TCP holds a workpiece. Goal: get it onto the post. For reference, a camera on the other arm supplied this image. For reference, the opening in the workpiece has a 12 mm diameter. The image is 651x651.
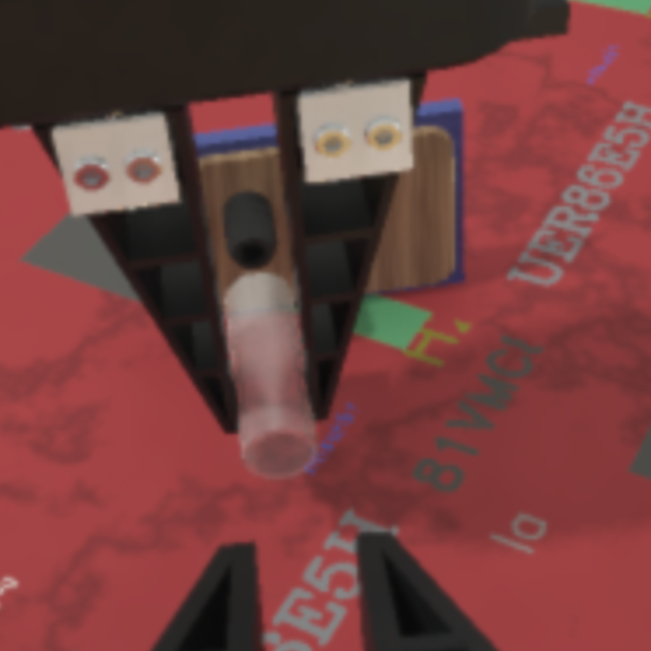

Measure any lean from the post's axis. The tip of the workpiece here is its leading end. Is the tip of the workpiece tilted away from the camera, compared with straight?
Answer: No
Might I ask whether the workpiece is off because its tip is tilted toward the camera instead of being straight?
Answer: Yes
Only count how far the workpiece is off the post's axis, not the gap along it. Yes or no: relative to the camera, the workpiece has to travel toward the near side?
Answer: Yes
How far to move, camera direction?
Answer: 2.7 mm toward the camera.
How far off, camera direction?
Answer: 2.7 mm too far from the camera.
